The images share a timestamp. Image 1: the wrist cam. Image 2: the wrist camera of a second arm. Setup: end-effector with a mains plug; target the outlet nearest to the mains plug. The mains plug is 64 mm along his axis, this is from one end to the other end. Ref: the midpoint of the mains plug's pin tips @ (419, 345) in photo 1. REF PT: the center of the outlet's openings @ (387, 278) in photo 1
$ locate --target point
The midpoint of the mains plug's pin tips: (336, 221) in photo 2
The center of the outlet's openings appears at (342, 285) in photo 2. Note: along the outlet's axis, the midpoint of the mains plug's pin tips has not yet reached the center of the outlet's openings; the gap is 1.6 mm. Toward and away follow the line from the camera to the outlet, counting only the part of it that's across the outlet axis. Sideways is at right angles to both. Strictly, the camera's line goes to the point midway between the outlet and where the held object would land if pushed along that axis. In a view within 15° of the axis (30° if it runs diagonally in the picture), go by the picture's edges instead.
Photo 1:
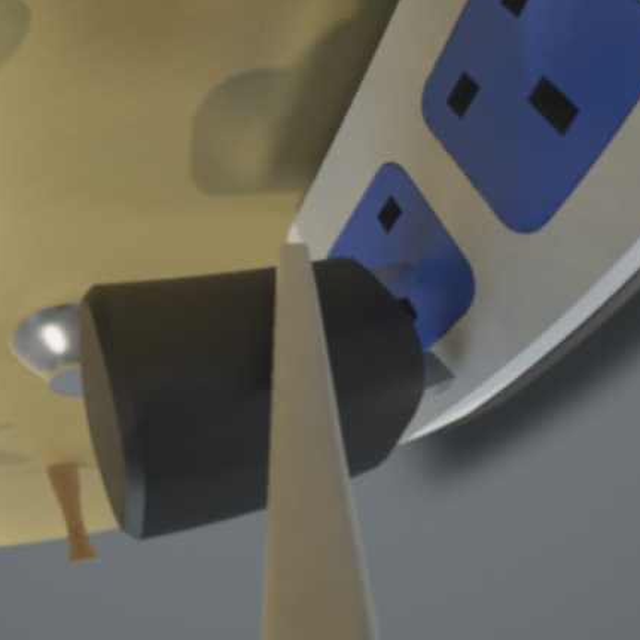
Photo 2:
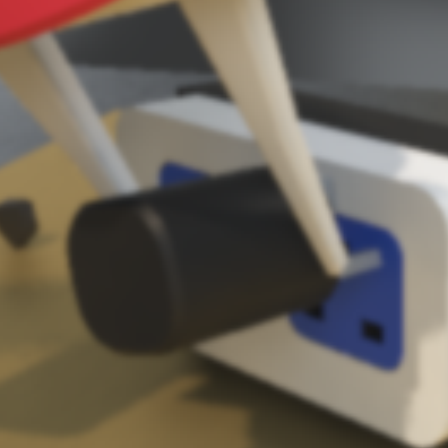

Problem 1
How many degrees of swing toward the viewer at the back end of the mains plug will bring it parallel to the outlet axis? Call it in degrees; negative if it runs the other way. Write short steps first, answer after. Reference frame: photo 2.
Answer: If it were straight, the mains plug would be seen about 49° from end-on
It's seen about 50° from end-on
Its back end leans 50 - 49 = 1° away from the viewer, so its tip points toward the viewer
=> +1

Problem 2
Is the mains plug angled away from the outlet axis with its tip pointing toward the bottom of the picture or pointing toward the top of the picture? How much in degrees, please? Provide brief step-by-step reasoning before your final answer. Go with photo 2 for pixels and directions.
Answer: Tip at (336, 221)
50 mm back along its center line: (171, 265)
If it were straight, that would be at (173, 270)
The difference has a component of 5.4 px toward the top of the picture
At about 4.46 px/mm, that's 5.4 / 4.46 = 1.2 mm
Its back end leans asin(1.2 / 50) = 1° that way, so its tip points toward the bottom of the picture
=> Down, 1°

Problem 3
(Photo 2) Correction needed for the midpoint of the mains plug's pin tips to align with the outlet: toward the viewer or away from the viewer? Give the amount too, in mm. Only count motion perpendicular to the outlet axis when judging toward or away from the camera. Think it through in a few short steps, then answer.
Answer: Photo 2: tip at (336, 221), outlet at (342, 285)
Photo 1: tip at (419, 345), outlet at (387, 278)
Let g be the gap along the axis, d the offset away from photo 2's camera, and s the offset downward in photo 2
s ≈ -15.9 mm
In photo 2 it looks -4.0 mm out along the axis: 0.76 g + 0.64 d + 0.02 s = -4.0
In photo 1 it looks -4.0 mm out along the axis: 0.79 g - 0.36 d + 0.5 s = -4.0
Solving: g = 1.5 mm, d = -7.6 mm
=> Away, 7.6 mm

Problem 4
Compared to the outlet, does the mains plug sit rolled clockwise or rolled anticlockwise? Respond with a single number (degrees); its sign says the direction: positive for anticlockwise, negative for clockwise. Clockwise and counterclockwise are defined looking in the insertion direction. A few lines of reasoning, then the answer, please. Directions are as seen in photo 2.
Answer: Across its tip, its midline runs from (328, 177) to (345, 266)
Matched to the outlet, that would run from (336, 177) to (336, 265)
So it's rolled about 16° anticlockwise
=> +16

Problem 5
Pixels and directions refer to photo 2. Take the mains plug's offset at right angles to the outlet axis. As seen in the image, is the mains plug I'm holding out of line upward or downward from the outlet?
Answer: upward
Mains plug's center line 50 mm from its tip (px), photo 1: (184, 407)
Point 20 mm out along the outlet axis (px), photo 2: (283, 306)
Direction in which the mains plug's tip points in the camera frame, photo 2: [0.66, -0.20, 0.73]
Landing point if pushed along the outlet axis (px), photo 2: (341, 220)
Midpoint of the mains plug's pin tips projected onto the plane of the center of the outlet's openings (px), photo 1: (425, 343)
